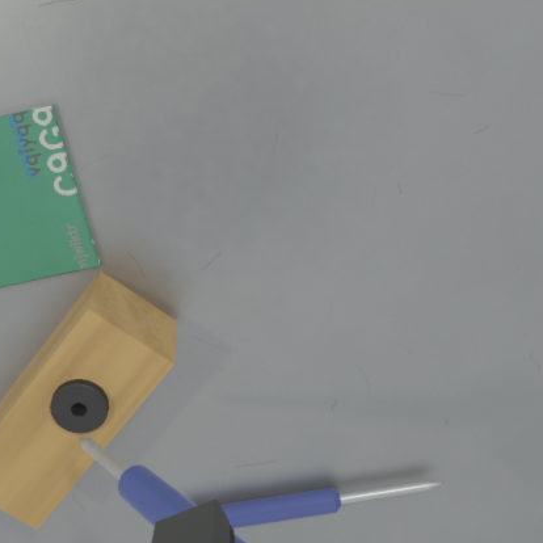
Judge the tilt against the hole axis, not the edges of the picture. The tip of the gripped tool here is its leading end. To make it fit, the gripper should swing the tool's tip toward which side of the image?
Right
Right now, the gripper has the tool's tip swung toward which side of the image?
Left
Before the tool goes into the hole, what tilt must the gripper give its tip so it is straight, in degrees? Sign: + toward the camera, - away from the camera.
+24°
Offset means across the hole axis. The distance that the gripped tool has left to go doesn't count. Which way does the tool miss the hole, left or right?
right
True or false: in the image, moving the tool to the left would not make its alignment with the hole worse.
True
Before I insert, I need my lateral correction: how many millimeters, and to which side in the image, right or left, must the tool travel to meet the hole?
2.3 mm, left
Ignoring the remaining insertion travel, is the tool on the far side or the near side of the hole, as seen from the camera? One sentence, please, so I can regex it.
It is on the near side.
